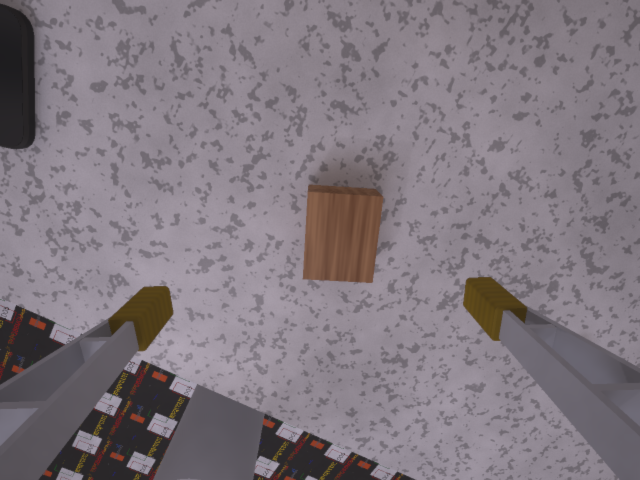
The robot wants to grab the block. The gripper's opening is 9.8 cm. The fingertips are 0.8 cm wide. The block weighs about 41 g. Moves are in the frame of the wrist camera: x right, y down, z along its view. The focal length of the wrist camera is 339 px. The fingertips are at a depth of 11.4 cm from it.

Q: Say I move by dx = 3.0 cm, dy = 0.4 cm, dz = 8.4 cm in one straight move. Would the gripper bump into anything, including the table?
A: No

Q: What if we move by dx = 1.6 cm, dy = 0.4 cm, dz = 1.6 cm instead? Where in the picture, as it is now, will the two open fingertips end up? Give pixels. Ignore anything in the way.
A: [233, 302] and [488, 295]

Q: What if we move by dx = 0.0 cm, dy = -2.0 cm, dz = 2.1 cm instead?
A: [195, 239] and [441, 233]
